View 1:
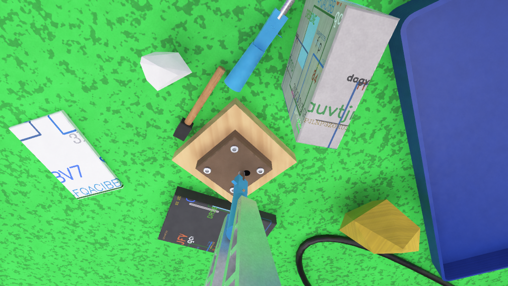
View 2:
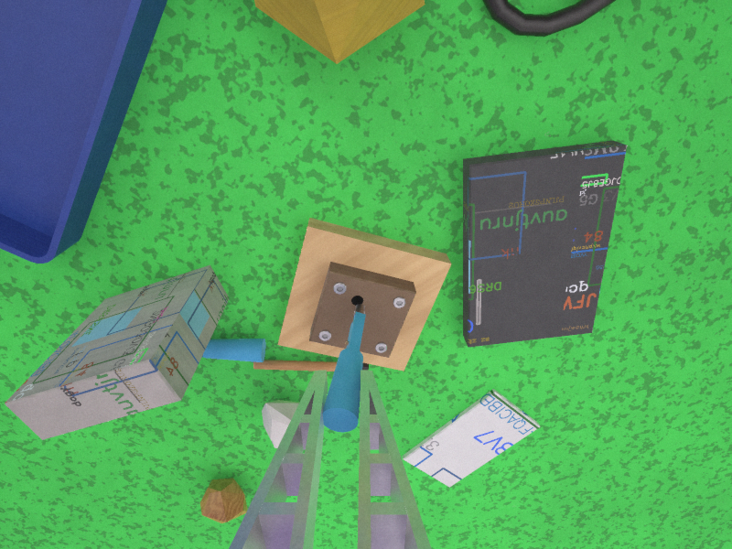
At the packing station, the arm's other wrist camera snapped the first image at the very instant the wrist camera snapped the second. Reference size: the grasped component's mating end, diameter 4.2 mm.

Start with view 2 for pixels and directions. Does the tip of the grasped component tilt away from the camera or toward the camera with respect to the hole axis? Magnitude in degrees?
toward, 5°
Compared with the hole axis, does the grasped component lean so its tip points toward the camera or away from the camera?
toward
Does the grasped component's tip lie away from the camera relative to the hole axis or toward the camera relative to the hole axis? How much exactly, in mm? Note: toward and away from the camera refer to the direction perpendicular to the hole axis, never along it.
away, 3.0 mm
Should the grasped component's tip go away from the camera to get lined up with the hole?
no
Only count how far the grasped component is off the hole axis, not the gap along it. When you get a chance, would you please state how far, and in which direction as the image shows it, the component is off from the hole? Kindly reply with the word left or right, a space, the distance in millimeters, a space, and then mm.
right 1.0 mm
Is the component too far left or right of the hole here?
right
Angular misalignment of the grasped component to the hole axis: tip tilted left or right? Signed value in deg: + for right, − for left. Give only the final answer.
9
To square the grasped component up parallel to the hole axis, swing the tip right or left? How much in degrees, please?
left, 9°
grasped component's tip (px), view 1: [241, 173]
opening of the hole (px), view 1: [246, 173]
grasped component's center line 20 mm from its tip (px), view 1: [240, 191]
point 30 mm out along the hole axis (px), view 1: [245, 208]
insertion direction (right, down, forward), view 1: [-0.01, -0.56, 0.83]
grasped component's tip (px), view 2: [360, 307]
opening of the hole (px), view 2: [357, 300]
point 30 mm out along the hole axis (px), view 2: [359, 348]
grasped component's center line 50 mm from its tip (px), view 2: [341, 411]
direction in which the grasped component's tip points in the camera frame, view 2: [0.10, -0.55, 0.83]
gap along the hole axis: 0.7 mm
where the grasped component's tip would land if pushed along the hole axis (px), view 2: [360, 306]
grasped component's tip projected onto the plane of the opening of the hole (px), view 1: [241, 172]
